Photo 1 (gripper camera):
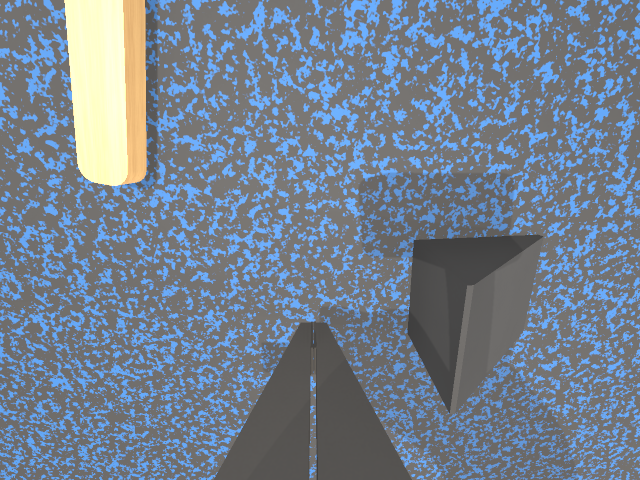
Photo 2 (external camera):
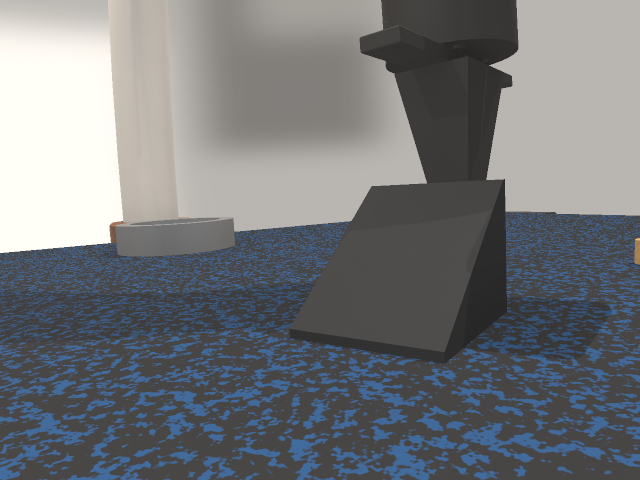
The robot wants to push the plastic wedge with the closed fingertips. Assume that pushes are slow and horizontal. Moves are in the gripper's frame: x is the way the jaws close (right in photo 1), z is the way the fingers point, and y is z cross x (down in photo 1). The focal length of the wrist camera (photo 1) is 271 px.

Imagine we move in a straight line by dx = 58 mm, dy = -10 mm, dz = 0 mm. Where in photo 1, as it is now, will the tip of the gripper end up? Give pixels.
(454, 313)

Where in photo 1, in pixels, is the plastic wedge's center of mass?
(469, 304)

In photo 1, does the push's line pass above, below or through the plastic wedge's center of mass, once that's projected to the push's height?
Through it

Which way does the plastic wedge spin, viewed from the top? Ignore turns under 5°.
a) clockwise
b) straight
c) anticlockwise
b
